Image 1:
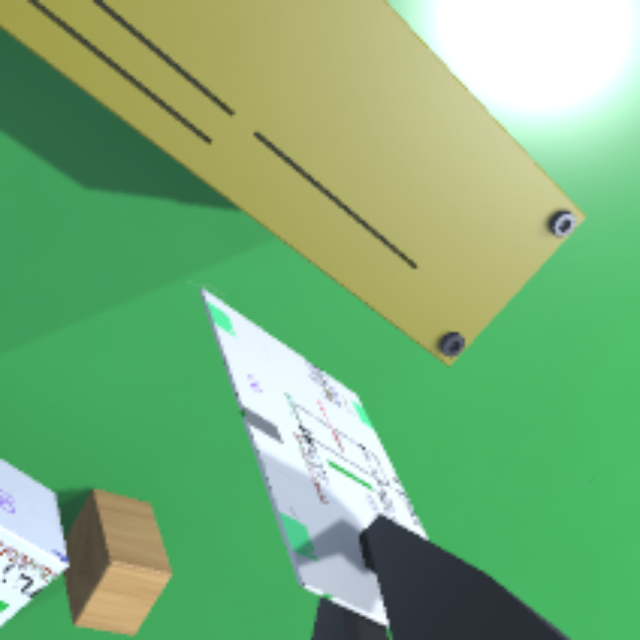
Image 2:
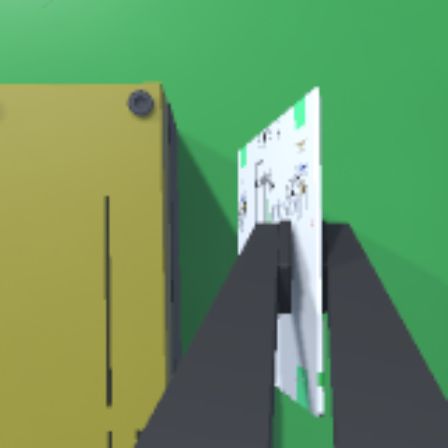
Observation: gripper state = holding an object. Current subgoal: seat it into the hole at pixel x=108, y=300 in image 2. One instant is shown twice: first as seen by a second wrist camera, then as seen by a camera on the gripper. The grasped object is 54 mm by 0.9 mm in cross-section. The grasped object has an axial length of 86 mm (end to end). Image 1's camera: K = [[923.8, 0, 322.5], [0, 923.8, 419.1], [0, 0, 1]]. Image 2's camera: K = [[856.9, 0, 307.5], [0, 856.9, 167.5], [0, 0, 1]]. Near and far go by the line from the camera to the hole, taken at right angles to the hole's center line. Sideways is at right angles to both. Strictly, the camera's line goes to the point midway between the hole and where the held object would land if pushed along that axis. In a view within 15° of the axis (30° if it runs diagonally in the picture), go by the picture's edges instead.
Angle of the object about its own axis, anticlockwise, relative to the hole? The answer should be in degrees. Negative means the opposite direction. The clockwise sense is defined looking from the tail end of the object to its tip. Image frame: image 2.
-1
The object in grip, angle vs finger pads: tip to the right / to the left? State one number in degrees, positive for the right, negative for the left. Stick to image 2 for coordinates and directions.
-13
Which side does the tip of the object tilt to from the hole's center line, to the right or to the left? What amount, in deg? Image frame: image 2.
left, 7°
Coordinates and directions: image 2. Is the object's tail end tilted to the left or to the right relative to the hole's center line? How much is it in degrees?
right, 7°
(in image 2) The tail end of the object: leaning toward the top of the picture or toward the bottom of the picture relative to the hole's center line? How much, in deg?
up, 2°
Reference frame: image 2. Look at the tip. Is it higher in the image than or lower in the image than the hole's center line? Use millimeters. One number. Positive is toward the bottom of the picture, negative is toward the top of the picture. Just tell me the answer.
-11.8
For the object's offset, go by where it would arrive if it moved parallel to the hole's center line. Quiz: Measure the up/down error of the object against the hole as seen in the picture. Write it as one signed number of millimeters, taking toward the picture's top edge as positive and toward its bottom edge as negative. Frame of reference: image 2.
+11.8 mm
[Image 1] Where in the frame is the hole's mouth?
(341,205)
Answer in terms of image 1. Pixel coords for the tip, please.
(283,346)
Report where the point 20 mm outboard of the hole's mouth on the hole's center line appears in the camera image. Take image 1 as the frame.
(375,239)
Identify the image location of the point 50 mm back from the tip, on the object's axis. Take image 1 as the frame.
(345,490)
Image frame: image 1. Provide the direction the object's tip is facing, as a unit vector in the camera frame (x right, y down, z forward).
[-0.28, -0.63, 0.72]
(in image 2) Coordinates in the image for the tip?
(239,255)
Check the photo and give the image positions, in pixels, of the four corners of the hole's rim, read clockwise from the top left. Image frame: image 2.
(104,200), (109,200), (111,402), (106,402)
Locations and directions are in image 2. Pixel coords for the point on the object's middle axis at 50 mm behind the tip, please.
(276,252)
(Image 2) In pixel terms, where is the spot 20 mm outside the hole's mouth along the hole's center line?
(98,307)
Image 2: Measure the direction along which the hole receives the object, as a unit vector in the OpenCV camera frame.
[-0.12, 0.08, 0.99]
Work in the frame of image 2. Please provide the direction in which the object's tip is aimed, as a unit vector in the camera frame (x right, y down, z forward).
[-0.23, 0.11, 0.97]
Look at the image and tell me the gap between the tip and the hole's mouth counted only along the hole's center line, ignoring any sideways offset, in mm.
3.1 mm
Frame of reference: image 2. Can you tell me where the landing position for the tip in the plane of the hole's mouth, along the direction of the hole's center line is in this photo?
(238,254)
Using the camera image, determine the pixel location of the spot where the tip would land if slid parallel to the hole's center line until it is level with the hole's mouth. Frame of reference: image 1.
(279,340)
